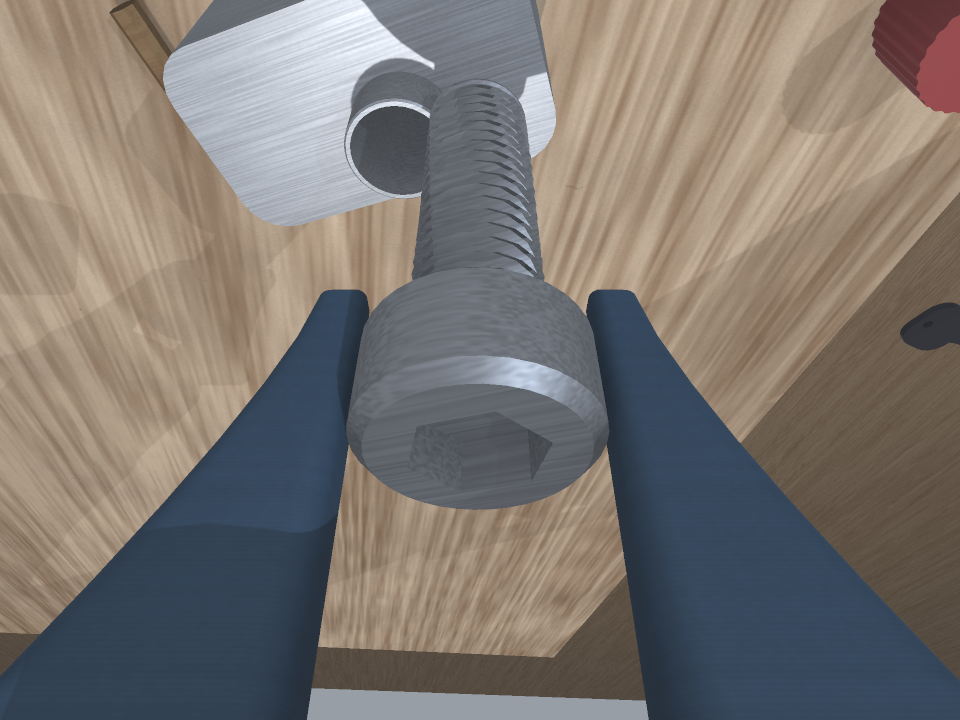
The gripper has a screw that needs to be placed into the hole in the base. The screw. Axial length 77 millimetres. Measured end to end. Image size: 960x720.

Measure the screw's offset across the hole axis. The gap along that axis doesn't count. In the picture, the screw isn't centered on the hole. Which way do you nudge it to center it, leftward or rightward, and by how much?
Leftward, 15.5 mm
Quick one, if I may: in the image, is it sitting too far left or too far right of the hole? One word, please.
right
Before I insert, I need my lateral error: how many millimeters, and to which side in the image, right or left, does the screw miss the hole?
15.5 mm, right
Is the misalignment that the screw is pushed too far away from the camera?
No
